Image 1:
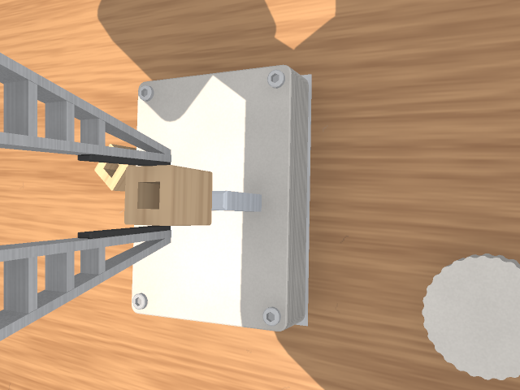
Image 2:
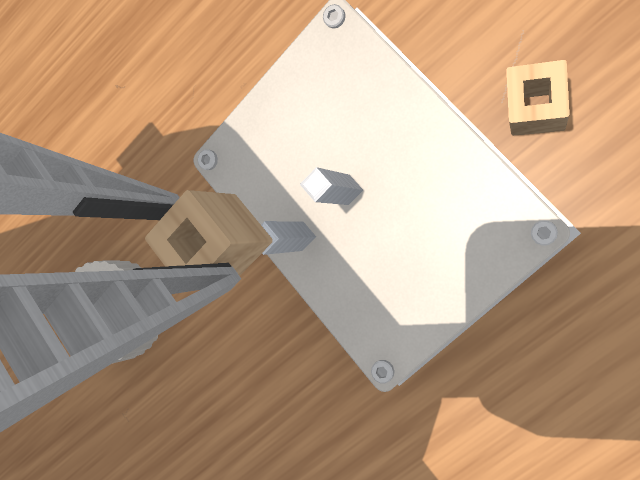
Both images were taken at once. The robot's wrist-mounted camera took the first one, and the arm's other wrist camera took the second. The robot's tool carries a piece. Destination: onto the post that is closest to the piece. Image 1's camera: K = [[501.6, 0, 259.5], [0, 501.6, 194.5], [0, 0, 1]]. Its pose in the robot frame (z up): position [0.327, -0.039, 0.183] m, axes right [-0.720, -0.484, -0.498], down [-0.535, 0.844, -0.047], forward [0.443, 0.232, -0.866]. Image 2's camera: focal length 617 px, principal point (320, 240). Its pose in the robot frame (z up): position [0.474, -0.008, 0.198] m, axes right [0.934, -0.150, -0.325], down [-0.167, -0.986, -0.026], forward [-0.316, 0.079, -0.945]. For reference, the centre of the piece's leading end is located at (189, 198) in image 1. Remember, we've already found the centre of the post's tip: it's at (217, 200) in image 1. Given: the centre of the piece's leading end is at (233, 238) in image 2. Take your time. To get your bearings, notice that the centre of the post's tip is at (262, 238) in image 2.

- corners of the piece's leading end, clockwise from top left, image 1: (168, 172), (213, 171), (211, 225), (167, 224)
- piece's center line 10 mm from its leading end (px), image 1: (170, 196)
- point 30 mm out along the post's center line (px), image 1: (160, 196)
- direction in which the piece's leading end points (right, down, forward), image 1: [0.43, 0.05, 0.90]
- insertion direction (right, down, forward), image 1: [0.43, 0.05, 0.90]
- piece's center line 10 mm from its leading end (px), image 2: (211, 239)
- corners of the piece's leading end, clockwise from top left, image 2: (234, 192), (274, 240), (232, 284), (194, 236)
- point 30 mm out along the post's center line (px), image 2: (199, 240)
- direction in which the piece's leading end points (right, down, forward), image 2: [0.38, -0.03, 0.92]
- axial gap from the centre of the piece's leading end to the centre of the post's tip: 15.4 mm
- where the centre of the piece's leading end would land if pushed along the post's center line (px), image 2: (262, 237)
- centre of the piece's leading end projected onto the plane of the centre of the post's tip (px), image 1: (216, 200)
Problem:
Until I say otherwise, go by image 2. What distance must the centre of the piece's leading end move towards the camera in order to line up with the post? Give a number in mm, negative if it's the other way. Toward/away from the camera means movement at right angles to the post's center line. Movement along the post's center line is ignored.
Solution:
-0.2
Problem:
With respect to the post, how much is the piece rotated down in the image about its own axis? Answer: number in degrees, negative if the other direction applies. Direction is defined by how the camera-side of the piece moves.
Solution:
0.0
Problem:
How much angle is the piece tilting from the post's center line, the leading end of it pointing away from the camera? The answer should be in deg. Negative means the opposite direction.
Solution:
-0.3
